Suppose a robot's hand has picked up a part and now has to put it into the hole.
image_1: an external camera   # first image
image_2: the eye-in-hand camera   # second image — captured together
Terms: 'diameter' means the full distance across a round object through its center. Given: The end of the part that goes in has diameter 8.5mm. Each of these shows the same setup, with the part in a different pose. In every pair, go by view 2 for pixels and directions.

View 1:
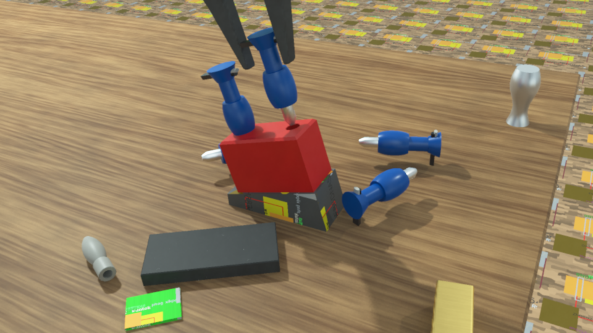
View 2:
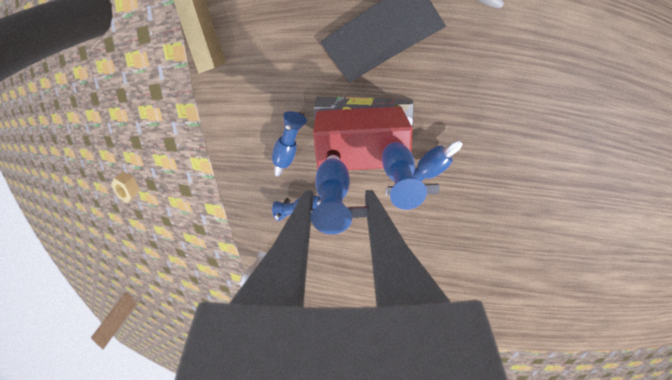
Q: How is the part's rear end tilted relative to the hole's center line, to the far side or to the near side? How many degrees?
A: 0 degrees

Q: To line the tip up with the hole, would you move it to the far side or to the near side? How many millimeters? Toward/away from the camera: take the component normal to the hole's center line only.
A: 0.3 mm to the near side

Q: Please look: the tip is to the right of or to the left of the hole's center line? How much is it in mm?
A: 0.0 mm

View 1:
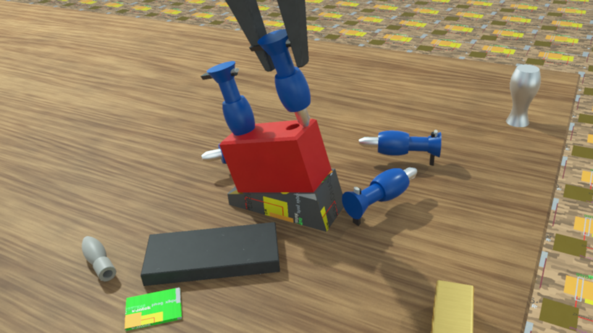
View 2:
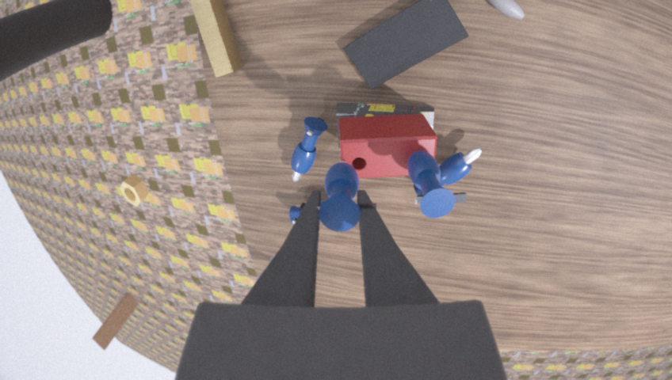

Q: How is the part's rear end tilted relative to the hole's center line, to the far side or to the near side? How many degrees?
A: 7 degrees to the near side

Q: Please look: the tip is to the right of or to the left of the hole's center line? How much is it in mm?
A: 10.8 mm left

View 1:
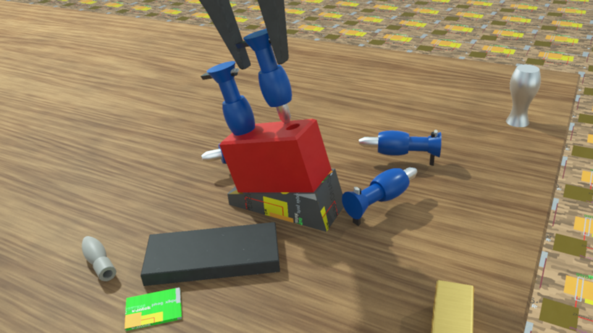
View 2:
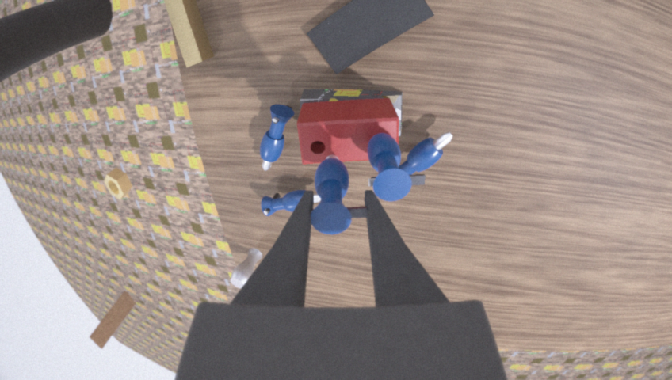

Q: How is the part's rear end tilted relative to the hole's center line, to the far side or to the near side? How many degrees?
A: 0 degrees

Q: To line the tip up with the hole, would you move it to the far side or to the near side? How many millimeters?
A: 6.3 mm to the near side

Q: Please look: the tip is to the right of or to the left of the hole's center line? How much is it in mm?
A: 9.8 mm right

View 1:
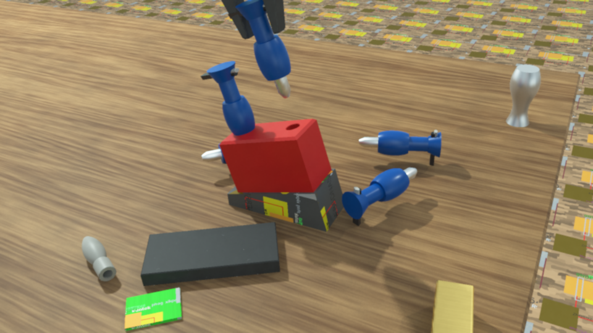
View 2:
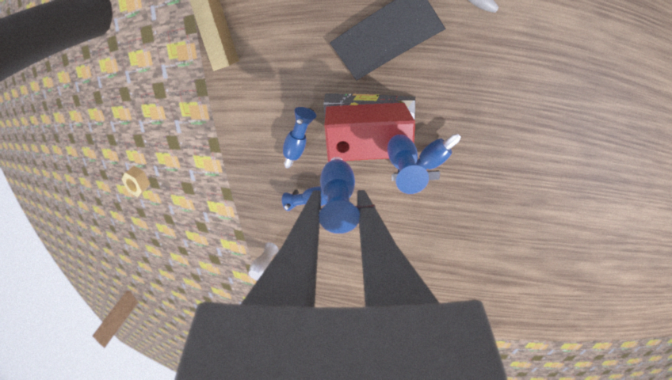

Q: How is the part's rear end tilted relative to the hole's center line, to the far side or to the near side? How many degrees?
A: 2 degrees to the near side

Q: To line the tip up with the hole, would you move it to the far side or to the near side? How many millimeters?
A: 2.1 mm to the far side

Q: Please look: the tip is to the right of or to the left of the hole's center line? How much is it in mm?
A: 4.5 mm left

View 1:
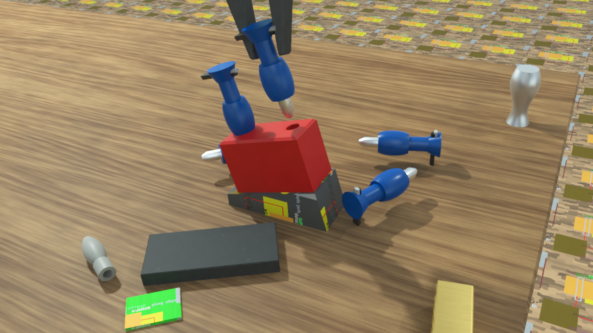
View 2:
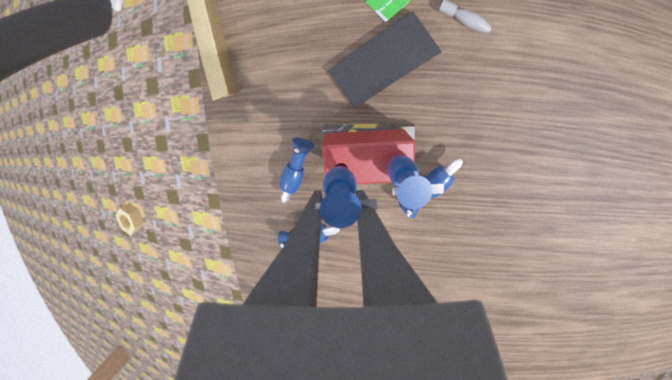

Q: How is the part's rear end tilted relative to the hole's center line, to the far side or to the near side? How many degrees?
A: 2 degrees to the near side

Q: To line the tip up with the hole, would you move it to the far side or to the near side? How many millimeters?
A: 1.0 mm to the far side

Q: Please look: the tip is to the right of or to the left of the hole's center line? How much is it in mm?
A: 1.1 mm left
